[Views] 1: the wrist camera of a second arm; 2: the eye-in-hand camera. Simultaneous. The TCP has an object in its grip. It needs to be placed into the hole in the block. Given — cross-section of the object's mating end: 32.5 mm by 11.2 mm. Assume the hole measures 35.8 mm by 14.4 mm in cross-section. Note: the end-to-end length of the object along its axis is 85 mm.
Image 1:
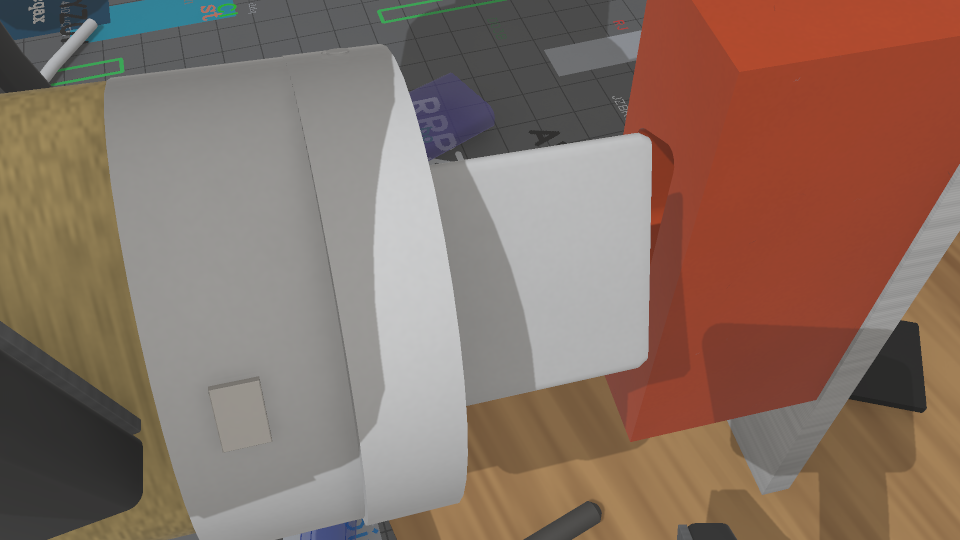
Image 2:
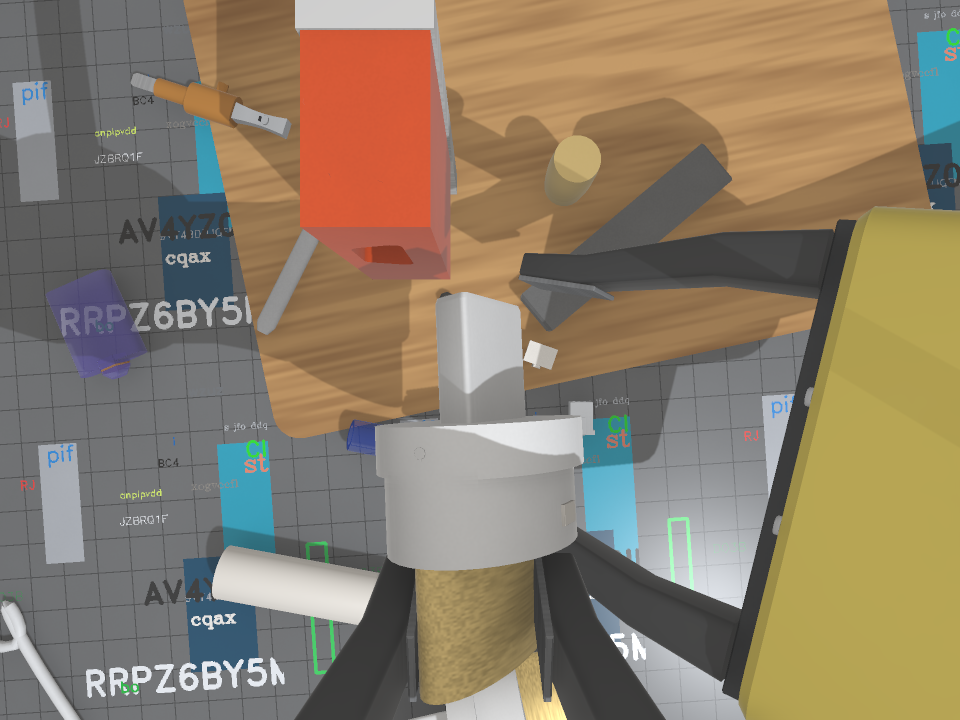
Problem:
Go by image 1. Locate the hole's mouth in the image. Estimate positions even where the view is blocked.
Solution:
(643, 204)
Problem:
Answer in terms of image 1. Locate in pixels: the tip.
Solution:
(631, 242)
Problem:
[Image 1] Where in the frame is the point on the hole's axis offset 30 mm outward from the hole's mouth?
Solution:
(476, 235)
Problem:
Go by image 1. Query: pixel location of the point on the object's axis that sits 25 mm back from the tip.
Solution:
(448, 276)
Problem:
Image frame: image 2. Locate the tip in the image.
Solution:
(475, 301)
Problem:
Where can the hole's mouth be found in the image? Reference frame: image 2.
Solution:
(383, 255)
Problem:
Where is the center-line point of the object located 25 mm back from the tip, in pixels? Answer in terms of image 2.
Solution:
(480, 402)
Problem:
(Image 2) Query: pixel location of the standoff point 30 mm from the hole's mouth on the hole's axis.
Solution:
(383, 360)
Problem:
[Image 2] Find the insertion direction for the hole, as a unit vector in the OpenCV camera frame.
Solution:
[0.00, -1.00, 0.00]
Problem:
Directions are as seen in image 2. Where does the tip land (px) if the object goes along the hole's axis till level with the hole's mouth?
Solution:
(475, 240)
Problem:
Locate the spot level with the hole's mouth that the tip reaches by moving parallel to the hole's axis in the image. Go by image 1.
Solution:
(739, 221)
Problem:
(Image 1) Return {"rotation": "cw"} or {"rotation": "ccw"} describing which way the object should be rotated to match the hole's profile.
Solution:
{"rotation": "cw"}
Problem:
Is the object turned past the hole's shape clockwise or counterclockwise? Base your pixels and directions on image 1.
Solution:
counterclockwise
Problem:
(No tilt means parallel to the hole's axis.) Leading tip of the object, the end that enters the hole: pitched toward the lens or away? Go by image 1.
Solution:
Away
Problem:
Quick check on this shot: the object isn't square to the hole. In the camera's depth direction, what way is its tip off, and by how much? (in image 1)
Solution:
Away from the camera, 5°
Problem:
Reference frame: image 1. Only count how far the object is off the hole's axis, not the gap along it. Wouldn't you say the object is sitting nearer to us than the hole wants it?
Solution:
Yes
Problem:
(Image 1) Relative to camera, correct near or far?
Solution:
Far
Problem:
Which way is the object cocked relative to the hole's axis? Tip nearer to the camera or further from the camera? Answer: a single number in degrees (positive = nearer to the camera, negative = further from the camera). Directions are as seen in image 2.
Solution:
-4
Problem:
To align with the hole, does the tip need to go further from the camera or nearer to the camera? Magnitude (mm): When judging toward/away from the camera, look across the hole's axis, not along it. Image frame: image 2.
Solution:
26.9 mm further
